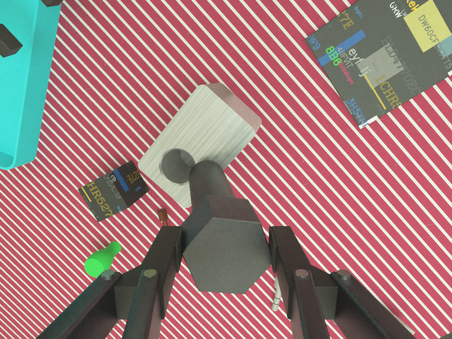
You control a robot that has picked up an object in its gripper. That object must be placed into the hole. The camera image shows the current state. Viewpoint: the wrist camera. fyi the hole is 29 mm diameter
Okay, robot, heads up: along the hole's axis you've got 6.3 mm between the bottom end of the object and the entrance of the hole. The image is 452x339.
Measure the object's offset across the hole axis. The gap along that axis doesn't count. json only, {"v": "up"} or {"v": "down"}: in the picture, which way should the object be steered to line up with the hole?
{"v": "up"}
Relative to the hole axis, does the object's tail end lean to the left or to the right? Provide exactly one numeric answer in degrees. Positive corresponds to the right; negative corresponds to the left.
+19
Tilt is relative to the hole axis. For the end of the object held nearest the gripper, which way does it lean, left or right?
right
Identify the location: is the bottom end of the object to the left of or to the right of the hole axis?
right
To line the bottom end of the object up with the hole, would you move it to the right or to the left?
left
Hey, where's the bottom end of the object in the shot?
(206, 177)
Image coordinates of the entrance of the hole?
(177, 167)
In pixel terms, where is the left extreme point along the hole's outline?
(160, 166)
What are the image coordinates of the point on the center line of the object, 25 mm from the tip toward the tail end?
(209, 188)
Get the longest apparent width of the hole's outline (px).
36
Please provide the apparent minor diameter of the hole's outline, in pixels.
32
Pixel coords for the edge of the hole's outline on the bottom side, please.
(178, 184)
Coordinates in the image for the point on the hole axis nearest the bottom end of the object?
(174, 169)
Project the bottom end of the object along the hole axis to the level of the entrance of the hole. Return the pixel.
(208, 175)
